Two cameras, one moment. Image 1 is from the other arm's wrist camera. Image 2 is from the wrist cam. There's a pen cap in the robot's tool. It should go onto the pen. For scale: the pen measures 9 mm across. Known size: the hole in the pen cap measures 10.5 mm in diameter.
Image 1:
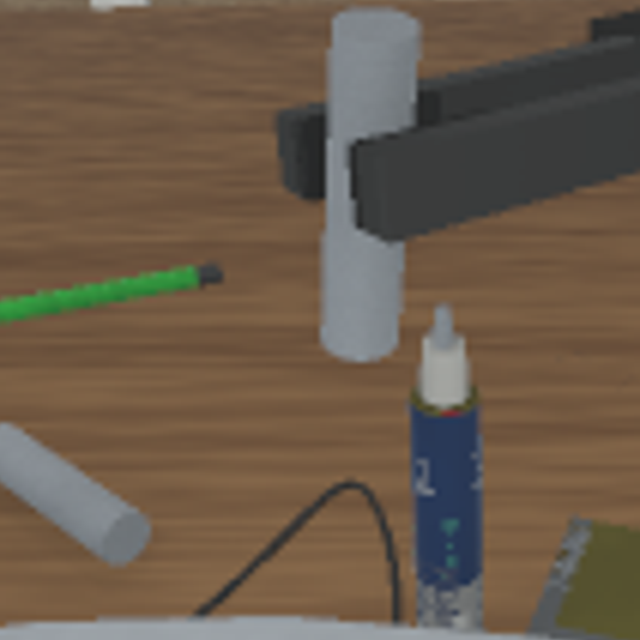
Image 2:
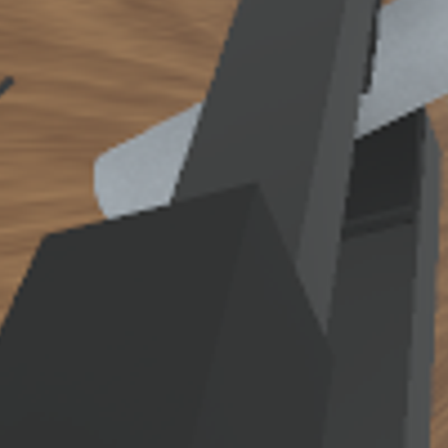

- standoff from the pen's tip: 0.32 cm
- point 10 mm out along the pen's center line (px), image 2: (163, 322)
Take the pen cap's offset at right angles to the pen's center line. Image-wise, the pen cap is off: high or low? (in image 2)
High
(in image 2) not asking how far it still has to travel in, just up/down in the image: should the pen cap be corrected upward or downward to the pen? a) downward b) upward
a
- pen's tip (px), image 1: (442, 308)
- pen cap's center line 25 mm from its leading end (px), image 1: (366, 213)
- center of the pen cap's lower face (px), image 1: (359, 338)
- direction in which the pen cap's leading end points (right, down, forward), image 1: [-0.07, 0.86, 0.51]
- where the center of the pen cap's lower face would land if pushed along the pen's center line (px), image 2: (102, 207)
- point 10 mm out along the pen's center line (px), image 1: (441, 259)
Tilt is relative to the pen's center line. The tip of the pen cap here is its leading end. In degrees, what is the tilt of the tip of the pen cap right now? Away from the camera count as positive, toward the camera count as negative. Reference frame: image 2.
+5°
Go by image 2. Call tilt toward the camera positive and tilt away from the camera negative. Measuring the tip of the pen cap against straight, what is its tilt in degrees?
-5°
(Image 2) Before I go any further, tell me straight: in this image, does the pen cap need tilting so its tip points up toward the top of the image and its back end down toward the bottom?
Yes
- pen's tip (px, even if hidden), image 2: (86, 347)
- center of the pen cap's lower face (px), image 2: (125, 199)
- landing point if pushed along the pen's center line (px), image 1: (360, 355)
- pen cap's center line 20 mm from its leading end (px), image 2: (254, 132)
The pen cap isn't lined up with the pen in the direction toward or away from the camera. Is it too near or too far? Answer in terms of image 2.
Too far
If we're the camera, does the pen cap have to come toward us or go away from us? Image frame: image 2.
toward us
